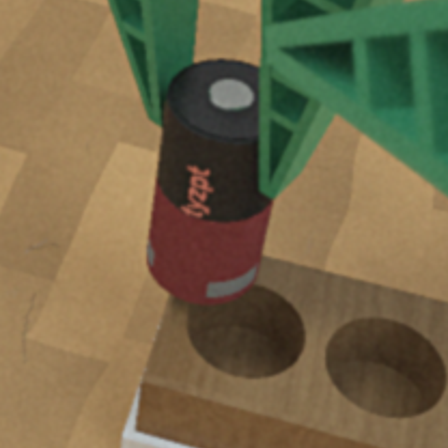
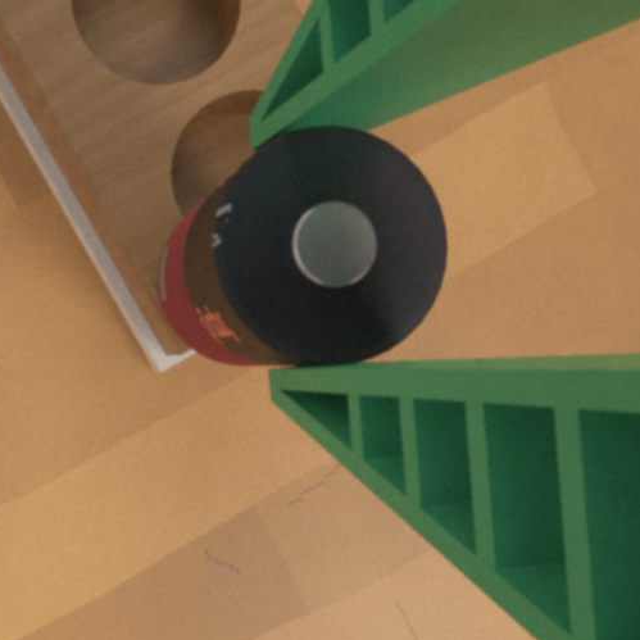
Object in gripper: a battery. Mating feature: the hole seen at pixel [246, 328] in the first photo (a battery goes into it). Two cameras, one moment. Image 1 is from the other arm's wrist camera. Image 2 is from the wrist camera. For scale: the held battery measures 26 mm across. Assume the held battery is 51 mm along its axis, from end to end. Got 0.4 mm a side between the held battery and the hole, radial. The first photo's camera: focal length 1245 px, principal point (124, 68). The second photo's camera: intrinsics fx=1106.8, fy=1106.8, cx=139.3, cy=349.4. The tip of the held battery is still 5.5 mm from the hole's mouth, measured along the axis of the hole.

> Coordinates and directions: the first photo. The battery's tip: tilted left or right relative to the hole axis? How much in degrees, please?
0 degrees
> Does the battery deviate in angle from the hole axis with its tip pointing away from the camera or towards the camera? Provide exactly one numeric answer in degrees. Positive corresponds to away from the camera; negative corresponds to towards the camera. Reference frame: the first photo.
0
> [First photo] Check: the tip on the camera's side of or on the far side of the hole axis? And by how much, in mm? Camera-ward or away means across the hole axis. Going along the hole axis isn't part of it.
far side, 12.2 mm
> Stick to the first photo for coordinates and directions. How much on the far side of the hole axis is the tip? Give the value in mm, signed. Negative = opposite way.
12.2
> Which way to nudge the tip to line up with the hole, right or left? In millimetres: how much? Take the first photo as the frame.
right, 12.6 mm
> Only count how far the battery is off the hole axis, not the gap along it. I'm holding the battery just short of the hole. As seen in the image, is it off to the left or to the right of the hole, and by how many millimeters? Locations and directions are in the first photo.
To the left, 12.6 mm
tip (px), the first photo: (202, 260)
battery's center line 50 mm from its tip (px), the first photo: (230, 98)
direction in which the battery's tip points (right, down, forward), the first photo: [-0.08, 0.76, 0.64]
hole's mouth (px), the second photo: (254, 174)
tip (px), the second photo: (242, 281)
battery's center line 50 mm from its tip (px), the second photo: (332, 245)
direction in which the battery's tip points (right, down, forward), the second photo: [-0.10, 0.02, 0.99]
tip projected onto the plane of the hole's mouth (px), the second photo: (235, 283)
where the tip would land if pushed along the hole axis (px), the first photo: (199, 276)
